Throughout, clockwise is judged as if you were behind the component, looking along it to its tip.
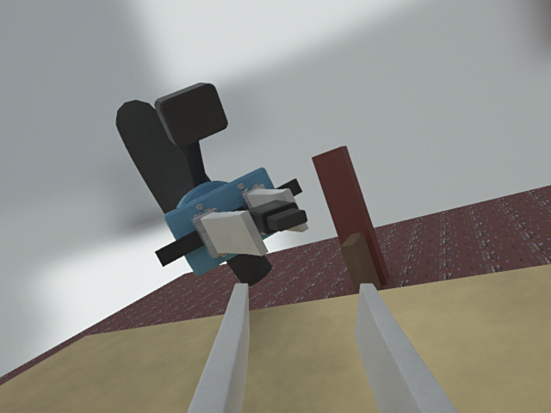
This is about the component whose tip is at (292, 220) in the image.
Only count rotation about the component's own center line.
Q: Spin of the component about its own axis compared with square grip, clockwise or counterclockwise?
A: counterclockwise
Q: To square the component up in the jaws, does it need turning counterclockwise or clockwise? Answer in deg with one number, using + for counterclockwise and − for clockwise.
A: -9
